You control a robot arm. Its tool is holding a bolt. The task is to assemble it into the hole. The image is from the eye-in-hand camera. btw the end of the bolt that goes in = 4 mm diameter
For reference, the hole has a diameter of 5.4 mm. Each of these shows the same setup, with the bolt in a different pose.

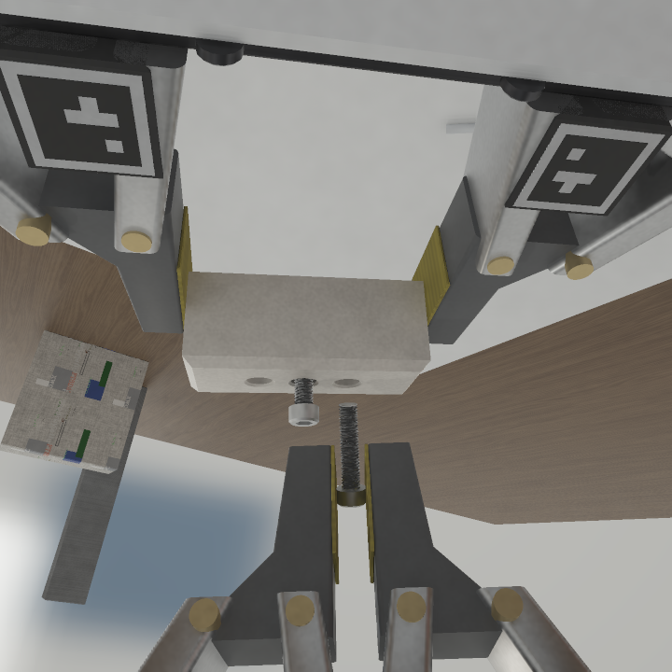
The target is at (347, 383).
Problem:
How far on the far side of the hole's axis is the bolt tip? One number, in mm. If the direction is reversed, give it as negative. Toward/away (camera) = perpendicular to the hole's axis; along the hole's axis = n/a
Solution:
-1.6
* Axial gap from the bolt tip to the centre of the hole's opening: 4.9 mm

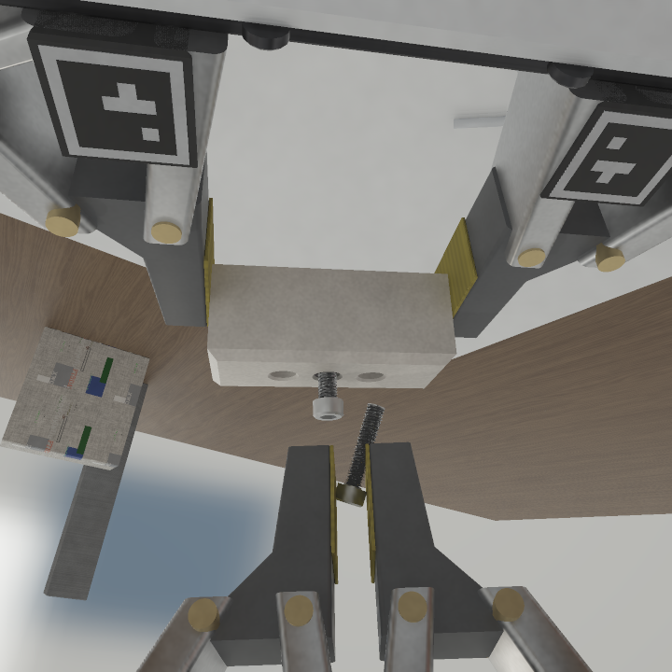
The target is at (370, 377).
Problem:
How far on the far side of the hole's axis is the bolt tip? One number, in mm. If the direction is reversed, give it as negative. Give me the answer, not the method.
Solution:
3.4
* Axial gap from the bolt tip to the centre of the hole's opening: 5.3 mm

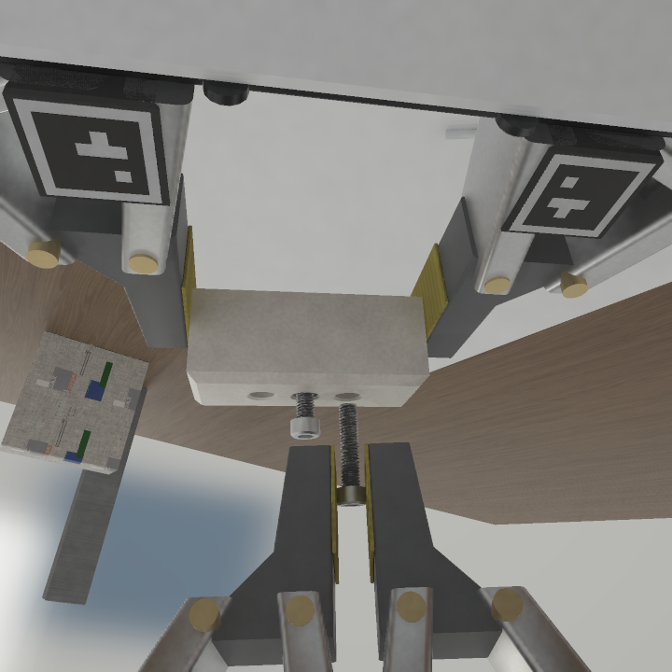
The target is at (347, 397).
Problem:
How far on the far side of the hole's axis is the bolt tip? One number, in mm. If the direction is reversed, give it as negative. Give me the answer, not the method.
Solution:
0.0
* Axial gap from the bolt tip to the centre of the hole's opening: 1.8 mm

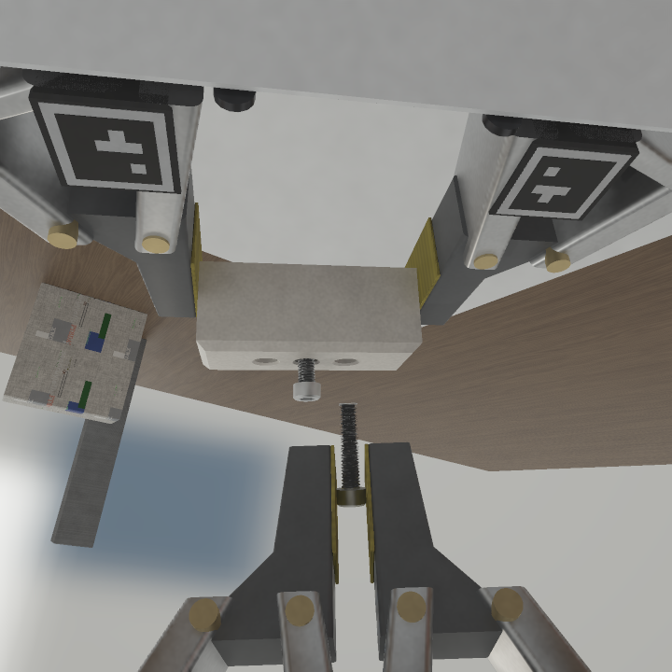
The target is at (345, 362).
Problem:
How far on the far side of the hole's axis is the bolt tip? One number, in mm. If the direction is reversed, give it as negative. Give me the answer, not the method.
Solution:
-9.8
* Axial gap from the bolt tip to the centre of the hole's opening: 11.5 mm

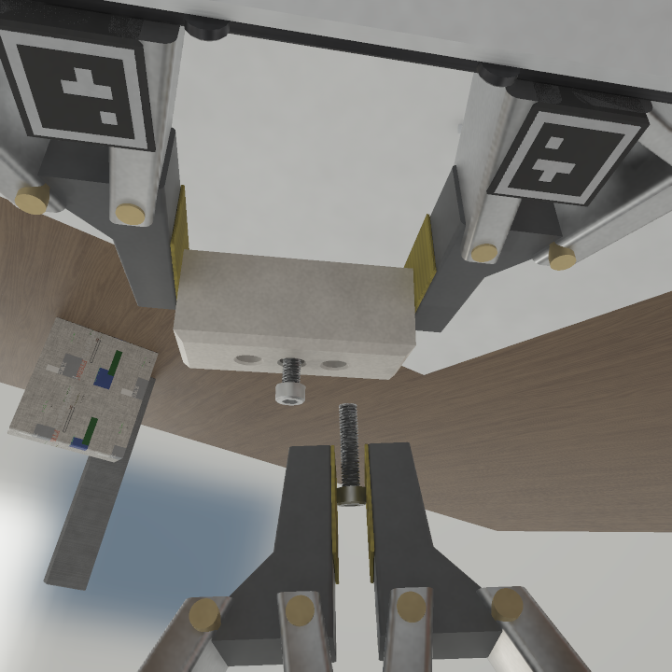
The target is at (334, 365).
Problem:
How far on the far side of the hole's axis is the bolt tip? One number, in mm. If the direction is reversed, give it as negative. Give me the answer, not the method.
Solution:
2.2
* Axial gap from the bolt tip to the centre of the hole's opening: 8.2 mm

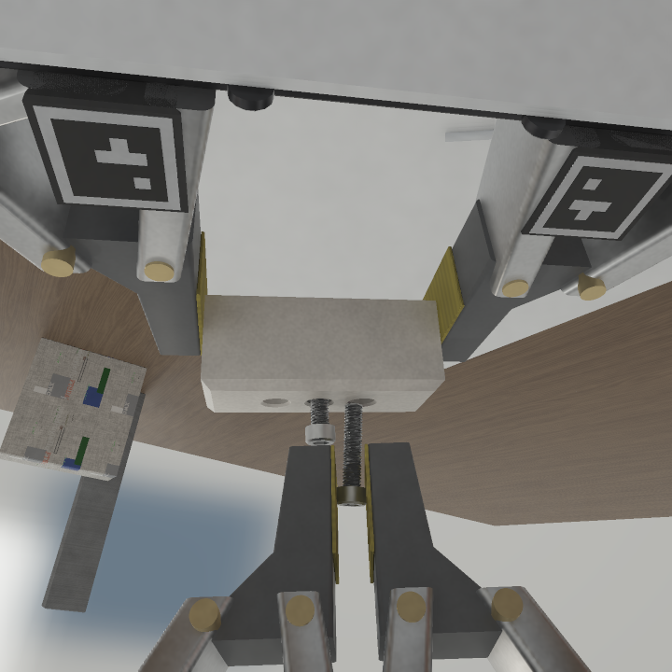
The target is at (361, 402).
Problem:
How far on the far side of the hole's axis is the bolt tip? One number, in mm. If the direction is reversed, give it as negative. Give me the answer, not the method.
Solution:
0.5
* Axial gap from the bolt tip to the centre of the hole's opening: 0.3 mm

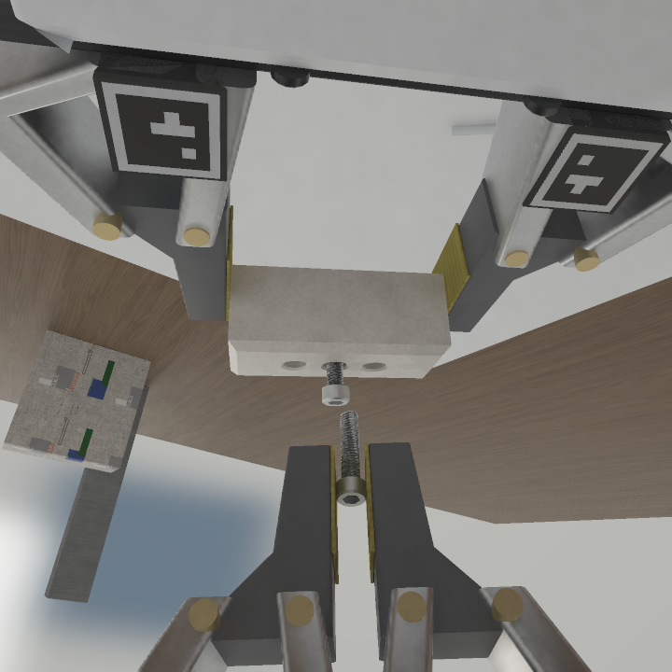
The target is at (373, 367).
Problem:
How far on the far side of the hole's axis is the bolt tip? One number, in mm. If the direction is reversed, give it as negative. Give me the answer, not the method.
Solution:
-1.7
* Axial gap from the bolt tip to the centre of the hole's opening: 11.6 mm

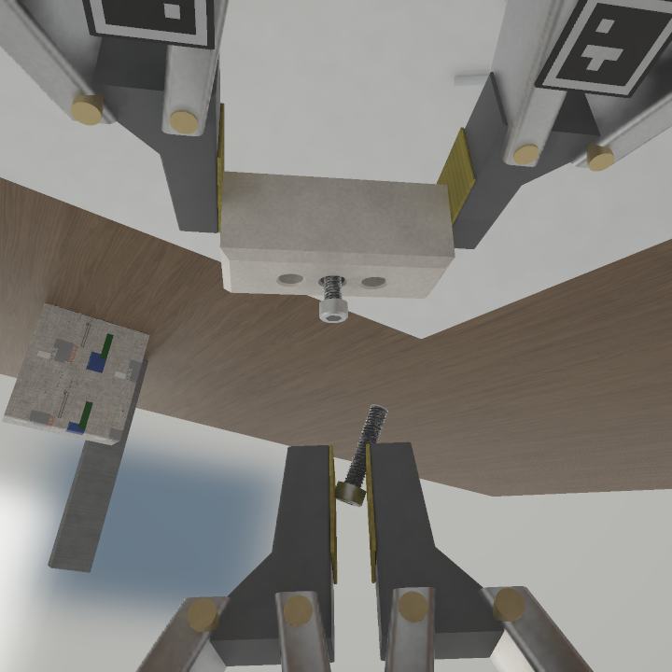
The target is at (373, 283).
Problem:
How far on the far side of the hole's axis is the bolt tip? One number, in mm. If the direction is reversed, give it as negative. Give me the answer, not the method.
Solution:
4.8
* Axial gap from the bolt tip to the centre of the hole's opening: 27.0 mm
